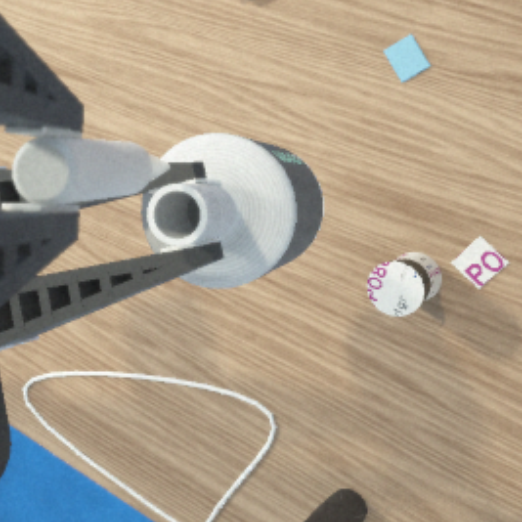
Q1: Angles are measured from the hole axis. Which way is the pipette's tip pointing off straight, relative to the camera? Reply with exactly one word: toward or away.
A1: away
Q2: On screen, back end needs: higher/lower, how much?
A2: Higher, 1.9°
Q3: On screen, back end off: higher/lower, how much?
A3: Lower, 1.9°
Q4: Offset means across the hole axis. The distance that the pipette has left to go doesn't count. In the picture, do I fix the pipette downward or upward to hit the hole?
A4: Fix it downward in the picture.
